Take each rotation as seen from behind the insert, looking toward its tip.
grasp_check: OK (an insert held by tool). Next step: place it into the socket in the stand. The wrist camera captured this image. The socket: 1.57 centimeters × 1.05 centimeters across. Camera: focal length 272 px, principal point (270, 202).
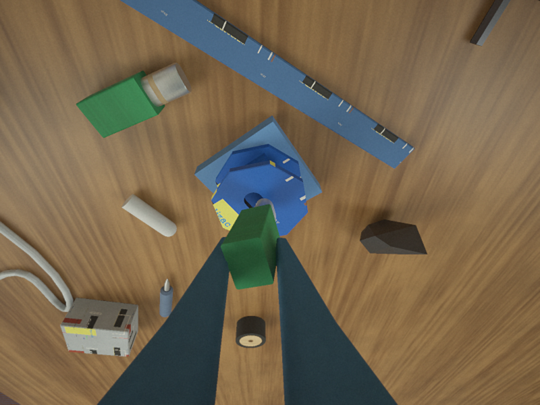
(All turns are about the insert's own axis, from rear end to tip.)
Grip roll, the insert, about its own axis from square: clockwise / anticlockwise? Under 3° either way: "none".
anticlockwise
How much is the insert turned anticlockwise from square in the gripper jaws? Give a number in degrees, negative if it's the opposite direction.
17.6
